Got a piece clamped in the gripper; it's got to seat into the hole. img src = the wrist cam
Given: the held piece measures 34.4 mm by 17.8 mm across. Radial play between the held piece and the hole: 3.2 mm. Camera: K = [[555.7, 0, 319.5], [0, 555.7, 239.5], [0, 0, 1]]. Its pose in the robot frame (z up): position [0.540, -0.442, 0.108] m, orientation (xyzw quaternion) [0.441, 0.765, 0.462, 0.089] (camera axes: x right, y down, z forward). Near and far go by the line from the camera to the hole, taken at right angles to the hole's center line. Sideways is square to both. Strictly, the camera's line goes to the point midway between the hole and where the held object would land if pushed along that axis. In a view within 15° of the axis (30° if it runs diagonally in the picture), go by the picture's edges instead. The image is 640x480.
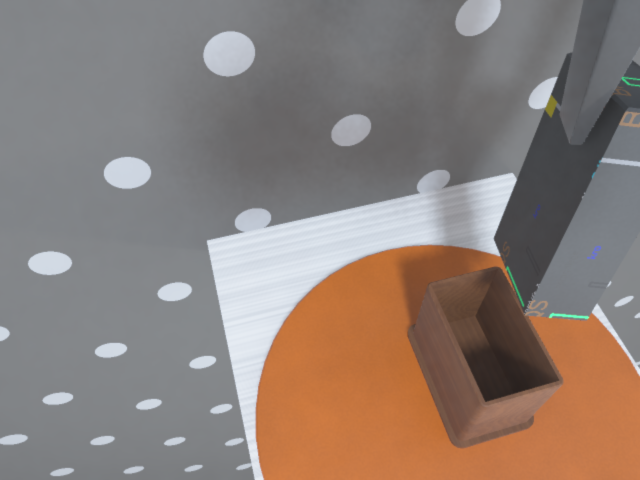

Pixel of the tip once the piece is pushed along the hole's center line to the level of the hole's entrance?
(519,304)

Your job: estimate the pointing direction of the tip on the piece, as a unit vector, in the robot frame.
[0.87, 0.43, 0.24]

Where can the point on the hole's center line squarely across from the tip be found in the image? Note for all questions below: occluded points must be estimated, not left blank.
(506,305)

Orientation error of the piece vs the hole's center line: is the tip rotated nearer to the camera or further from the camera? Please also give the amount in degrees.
18° nearer

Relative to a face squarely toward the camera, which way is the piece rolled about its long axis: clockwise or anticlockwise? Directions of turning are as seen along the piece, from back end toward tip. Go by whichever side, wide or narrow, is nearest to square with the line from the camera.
anticlockwise

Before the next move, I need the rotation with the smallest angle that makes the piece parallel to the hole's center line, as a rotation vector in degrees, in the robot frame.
[-9, 11, 11]

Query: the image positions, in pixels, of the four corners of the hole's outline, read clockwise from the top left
(431,285), (498,269), (559,380), (485,402)

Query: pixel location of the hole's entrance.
(492,330)

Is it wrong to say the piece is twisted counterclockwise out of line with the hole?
Yes

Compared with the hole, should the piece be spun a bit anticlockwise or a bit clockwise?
anticlockwise

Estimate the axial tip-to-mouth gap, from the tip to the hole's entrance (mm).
16.5

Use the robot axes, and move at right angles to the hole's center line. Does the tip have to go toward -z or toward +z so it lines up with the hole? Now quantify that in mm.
6.1 mm +z

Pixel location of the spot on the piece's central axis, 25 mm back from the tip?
(568,210)

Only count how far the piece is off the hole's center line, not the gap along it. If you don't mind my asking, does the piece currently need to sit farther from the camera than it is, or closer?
closer

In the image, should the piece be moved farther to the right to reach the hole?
No

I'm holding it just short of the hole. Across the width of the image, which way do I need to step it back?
To the left.

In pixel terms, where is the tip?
(535,278)

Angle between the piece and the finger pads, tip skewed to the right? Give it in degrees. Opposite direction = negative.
-7

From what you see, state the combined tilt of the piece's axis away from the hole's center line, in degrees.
18

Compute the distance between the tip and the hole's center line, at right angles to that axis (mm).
14.0
